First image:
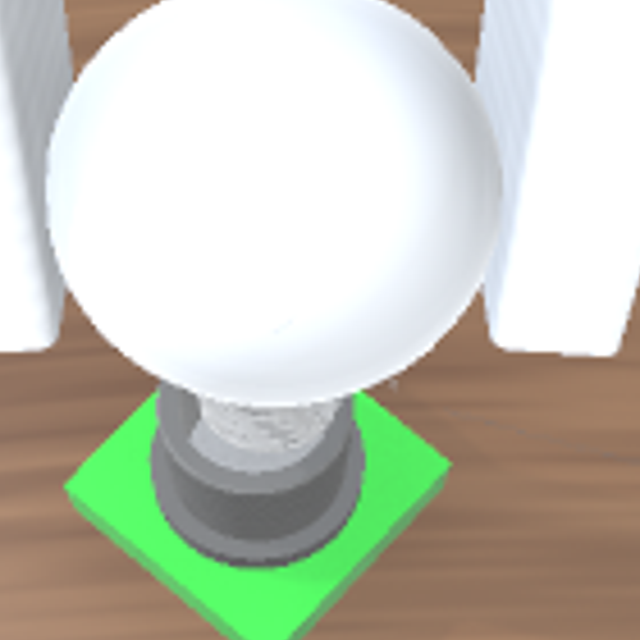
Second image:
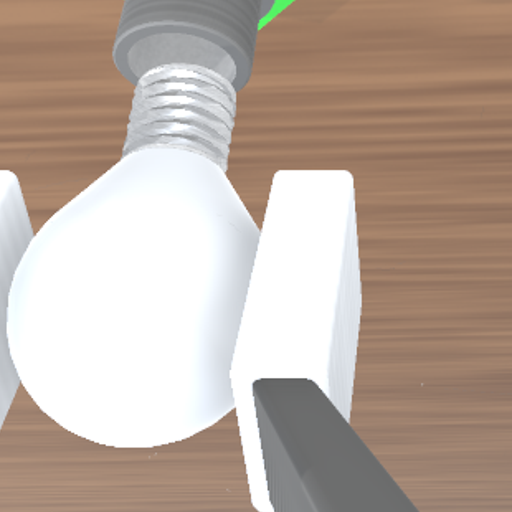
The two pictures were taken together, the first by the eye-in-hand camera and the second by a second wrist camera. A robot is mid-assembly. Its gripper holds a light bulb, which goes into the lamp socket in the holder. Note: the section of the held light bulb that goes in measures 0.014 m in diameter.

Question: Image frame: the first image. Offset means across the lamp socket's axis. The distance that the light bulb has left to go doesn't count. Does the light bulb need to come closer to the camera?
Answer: No.
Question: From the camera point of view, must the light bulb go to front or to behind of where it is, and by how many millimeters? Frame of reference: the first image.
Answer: To behind, 0.6 mm
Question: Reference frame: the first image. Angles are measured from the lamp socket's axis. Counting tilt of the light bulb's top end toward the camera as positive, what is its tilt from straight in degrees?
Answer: -2°
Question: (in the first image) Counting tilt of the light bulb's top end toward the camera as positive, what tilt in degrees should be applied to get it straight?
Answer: 2°
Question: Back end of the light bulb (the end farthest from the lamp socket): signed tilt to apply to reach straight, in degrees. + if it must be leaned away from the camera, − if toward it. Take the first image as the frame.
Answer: -2°
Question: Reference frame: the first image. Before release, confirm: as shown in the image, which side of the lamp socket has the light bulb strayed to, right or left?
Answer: Right
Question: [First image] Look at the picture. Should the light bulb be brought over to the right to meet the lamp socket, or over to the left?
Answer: left
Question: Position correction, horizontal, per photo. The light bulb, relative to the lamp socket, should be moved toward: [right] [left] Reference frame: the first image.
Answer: Left
